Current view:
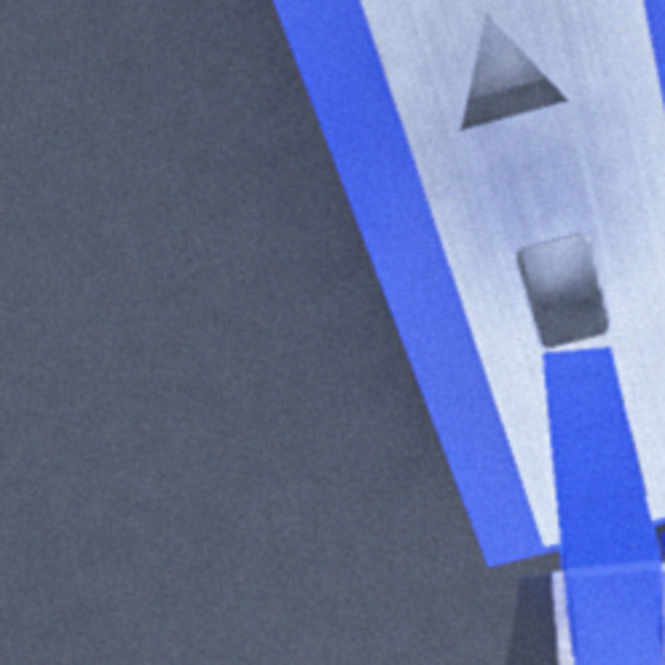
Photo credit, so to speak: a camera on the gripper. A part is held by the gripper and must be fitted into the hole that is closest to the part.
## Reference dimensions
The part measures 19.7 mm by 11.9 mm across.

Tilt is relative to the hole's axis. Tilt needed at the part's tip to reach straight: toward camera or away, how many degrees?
Toward, 2°
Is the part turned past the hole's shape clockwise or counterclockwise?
clockwise
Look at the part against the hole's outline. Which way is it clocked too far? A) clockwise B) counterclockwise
A
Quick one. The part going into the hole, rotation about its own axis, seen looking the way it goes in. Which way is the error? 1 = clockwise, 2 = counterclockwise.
1
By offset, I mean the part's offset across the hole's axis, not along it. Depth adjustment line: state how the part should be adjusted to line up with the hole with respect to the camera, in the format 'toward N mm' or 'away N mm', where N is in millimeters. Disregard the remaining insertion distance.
toward 2.5 mm
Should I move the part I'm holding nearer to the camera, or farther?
I should move it nearer.
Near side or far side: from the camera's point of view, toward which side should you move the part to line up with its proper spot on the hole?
Near side
